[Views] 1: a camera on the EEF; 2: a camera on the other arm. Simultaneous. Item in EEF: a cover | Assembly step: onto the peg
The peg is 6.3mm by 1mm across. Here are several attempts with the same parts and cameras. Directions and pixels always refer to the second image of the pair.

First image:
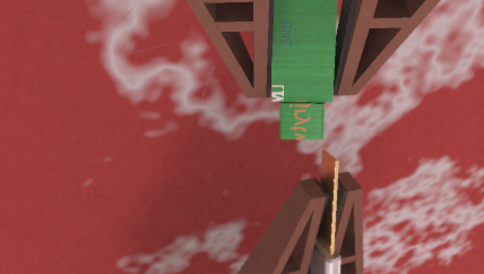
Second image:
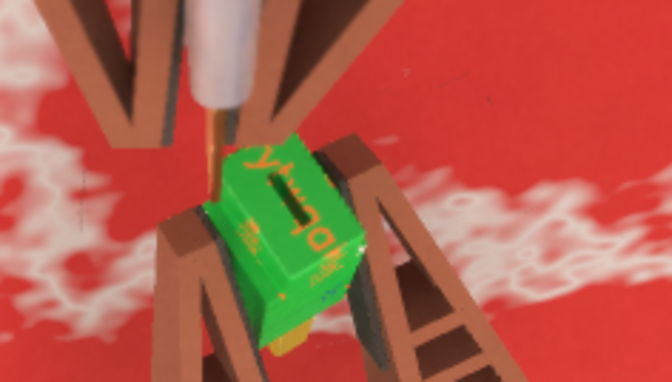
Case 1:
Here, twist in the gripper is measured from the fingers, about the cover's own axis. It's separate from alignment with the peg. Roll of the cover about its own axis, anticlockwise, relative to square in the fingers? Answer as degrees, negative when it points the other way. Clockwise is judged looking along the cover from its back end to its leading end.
-6

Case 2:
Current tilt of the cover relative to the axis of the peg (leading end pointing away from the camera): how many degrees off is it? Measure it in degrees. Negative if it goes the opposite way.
0

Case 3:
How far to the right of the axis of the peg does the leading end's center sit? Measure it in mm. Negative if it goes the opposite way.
7.7
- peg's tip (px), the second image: (213, 172)

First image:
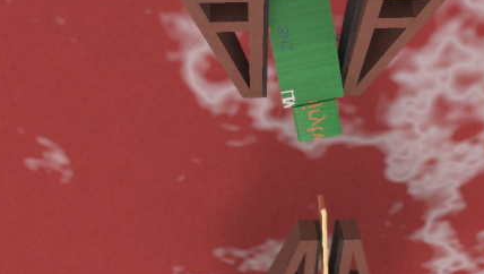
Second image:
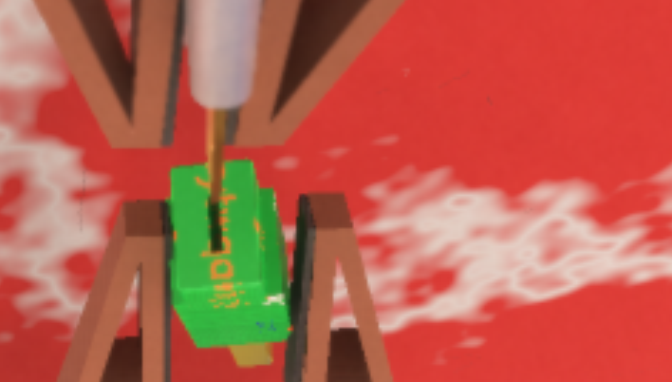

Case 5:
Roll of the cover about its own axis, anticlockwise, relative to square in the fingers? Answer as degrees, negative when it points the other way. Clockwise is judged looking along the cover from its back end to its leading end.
0

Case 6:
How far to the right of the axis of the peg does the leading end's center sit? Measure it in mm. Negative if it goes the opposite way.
0.4
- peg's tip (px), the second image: (213, 172)

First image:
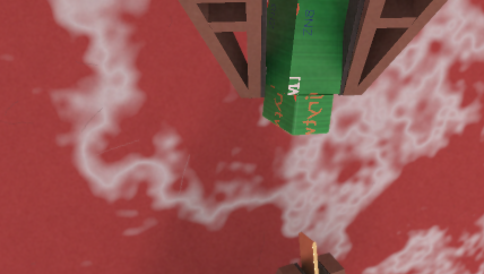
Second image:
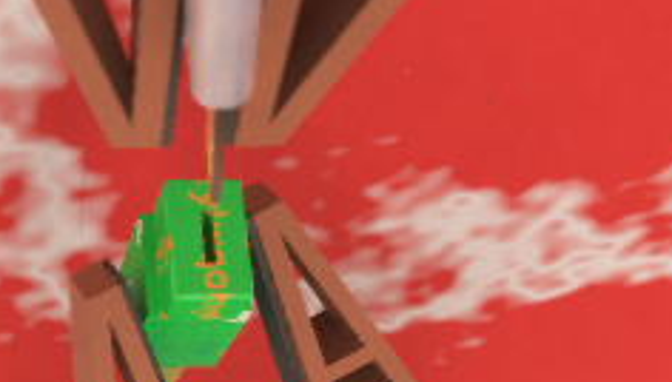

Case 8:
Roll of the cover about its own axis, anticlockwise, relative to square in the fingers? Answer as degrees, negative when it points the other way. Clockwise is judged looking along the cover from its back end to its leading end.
25

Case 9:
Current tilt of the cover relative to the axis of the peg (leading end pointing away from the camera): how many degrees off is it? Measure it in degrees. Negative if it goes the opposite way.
5

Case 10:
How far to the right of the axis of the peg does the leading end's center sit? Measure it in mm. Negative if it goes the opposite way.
-0.3
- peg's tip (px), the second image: (213, 172)

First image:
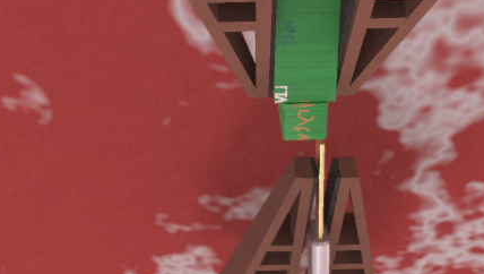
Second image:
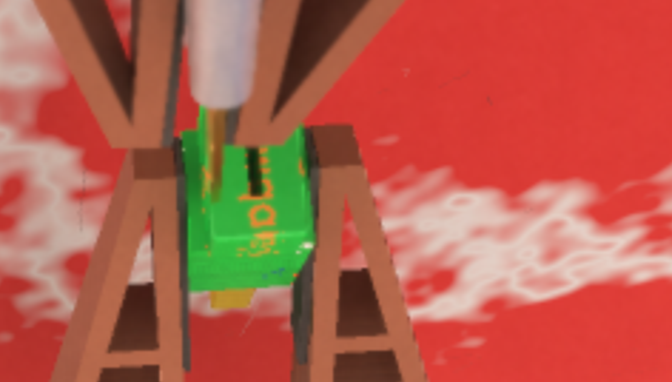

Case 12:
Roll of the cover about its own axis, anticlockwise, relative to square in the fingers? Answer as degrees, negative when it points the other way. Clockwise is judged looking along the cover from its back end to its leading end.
0

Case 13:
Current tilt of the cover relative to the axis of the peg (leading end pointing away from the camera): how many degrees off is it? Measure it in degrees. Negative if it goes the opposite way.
-4

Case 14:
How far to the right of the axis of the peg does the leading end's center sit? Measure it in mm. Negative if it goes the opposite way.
3.8
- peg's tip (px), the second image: (213, 172)

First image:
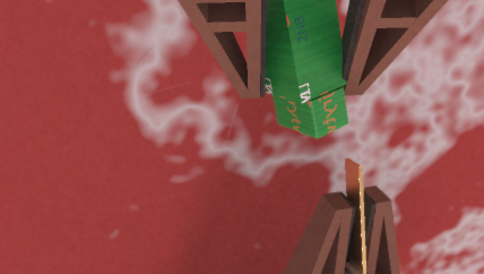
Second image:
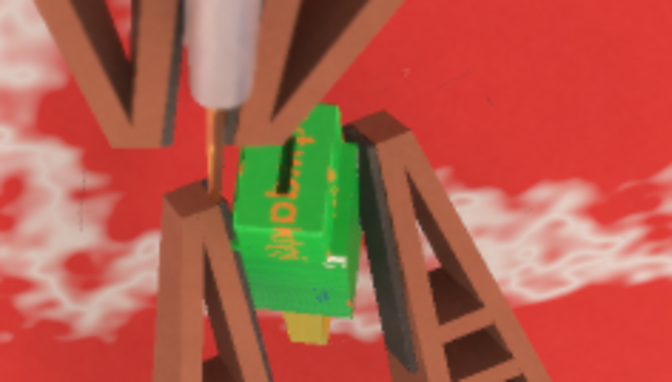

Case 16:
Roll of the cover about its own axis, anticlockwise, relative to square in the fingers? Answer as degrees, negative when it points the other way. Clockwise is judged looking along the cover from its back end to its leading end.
32

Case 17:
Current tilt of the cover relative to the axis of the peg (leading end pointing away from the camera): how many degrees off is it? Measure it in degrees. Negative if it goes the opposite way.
2

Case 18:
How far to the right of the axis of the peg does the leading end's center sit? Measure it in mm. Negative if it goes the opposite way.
7.1
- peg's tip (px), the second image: (213, 172)
